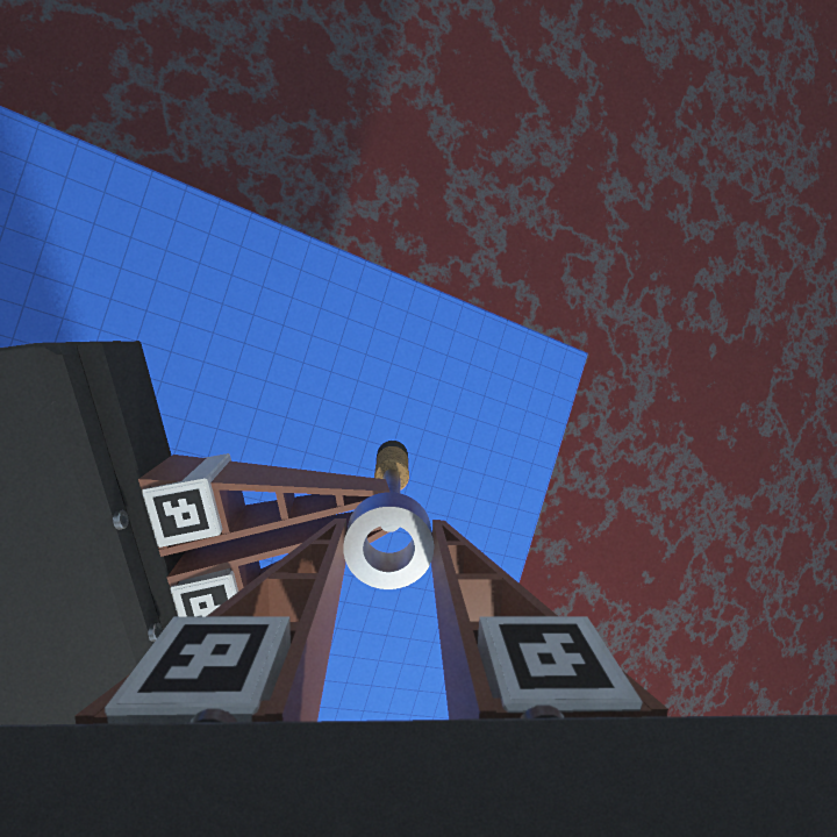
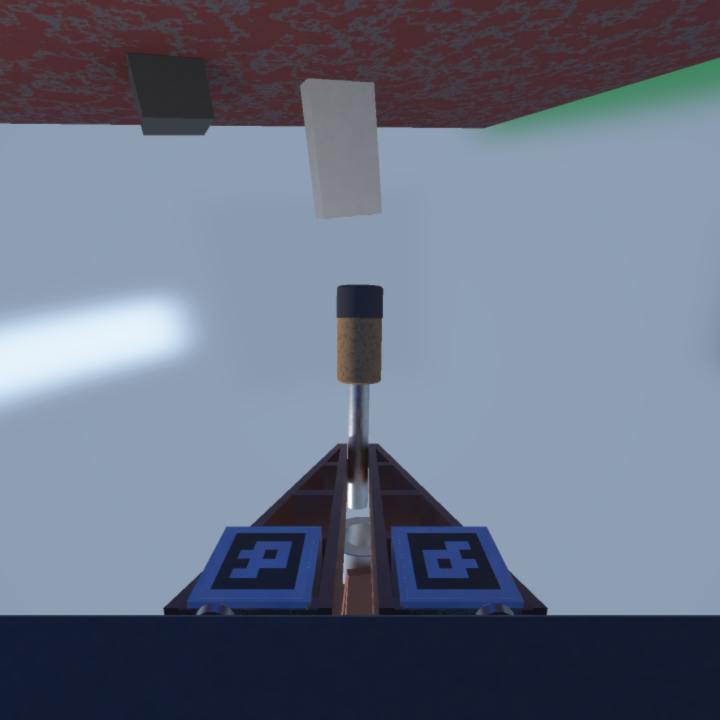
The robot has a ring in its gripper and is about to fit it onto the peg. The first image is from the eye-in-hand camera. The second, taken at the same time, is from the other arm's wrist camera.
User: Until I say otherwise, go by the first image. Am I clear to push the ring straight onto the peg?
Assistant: Yes. It's lined up and straight, so push it straight on.
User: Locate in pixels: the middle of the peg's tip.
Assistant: (390, 522)
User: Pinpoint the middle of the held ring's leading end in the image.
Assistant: (389, 531)
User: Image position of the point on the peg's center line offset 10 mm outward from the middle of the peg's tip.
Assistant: (389, 538)
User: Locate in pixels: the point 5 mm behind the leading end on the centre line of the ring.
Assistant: (389, 539)
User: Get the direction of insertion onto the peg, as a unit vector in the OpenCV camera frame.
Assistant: [-0.05, -0.21, 0.98]
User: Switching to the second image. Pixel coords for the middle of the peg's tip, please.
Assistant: (357, 504)
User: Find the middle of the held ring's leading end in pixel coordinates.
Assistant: (363, 534)
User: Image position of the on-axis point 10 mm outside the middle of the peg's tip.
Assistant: (357, 534)
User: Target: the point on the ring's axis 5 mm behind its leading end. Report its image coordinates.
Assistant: (363, 549)
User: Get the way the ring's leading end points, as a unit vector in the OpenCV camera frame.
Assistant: [0.01, -1.00, -0.10]
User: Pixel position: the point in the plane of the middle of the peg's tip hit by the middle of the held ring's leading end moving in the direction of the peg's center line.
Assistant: (364, 504)
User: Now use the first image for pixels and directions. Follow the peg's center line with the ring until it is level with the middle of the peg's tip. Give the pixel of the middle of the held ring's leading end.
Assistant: (390, 515)
